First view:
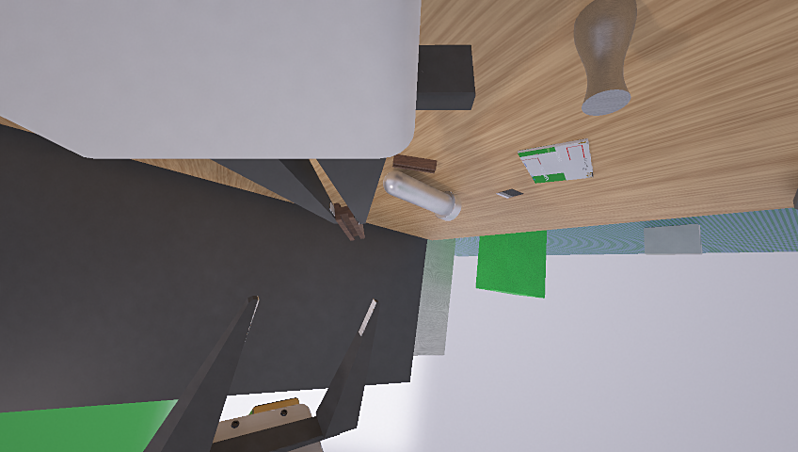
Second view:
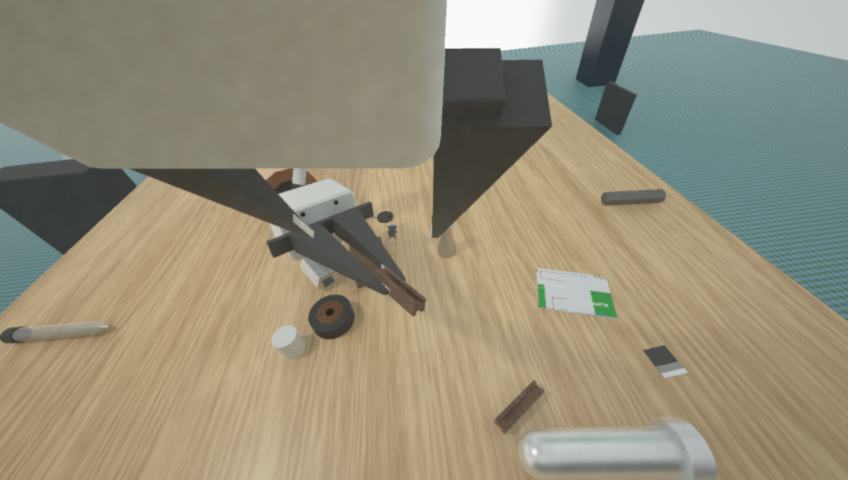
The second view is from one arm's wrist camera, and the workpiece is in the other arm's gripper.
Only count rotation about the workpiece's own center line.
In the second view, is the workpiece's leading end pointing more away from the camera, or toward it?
Toward
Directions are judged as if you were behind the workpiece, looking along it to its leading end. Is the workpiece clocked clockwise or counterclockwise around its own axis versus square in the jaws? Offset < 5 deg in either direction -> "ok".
Counterclockwise
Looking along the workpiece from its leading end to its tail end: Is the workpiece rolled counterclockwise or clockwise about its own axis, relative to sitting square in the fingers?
Clockwise
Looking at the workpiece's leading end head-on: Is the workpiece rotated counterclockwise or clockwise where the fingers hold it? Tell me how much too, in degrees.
11 deg clockwise
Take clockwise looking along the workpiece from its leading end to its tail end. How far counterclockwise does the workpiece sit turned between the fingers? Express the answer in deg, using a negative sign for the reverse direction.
-11
